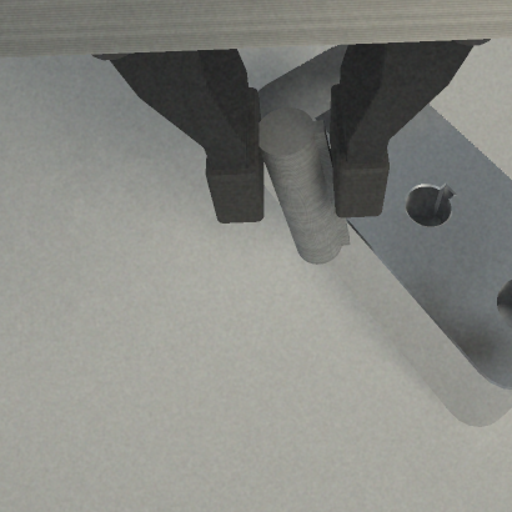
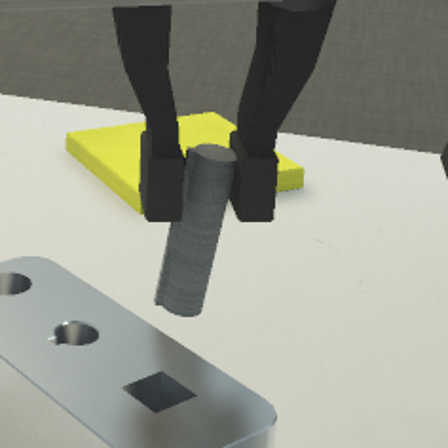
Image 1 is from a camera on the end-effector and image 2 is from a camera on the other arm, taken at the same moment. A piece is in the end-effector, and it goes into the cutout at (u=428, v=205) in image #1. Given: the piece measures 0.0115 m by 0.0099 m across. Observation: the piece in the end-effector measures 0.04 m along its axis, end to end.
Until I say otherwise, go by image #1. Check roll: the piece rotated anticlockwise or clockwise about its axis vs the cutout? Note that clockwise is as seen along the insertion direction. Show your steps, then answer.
Across its bottom, its midline runs from (292, 245) to (345, 239)
Matched to the cutout, that would run from (297, 259) to (340, 226)
So it's rolled about 34° clockwise
So: Clockwise
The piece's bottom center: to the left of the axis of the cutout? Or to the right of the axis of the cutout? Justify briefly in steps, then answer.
Bottom at (319, 242), cutout at (428, 205)
Gap along the axis ≈ 2.2 mm
Pushed straight in, it lands at (319, 247)
Its miss has a component of 101.3 px to the left
Scale that way ≈ 4.57 px/mm
Offset = 101.3 / 4.57 = 22.2 mm
So: Left
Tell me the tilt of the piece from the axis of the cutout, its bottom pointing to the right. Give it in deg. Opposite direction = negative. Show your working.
Bottom at (319, 242)
30 mm back along its center line: (295, 165)
If it were straight, that would be at (320, 168)
The difference has a component of 24.9 px to the left
At about 5.62 px/mm, that's 24.9 / 5.62 = 4.4 mm
Its top leans asin(4.4 / 30) = 8° that way, so its bottom points to the right
So: 8
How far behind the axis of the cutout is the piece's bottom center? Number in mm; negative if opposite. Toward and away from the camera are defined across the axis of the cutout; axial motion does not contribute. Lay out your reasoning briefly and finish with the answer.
Image #1: bottom at (319, 242), cutout at (428, 205)
Image #2: bottom at (181, 305), cutout at (77, 333)
Let g be the gap along the axis, d the offset away from image #1's camera, and s the offset to the right in image #1
s ≈ -22.2 mm
In image #1 it looks -14.5 mm out along the axis: 0.5 g + 0.86 d + 0.13 s = -14.5
In image #2 it looks 7.1 mm out along the axis: 0.86 g - 0.5 d + 0.1 s = 7.1
Solving: g = 2.2 mm, d = -14.8 mm
So: -14.8
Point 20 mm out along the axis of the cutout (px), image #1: (442, 156)
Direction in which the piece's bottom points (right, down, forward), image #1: [0.15, 0.61, 0.77]
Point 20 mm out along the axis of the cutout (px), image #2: (78, 255)
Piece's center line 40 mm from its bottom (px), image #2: (216, 153)
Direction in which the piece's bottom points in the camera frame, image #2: [-0.14, 0.91, 0.38]
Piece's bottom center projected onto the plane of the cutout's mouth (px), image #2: (180, 314)
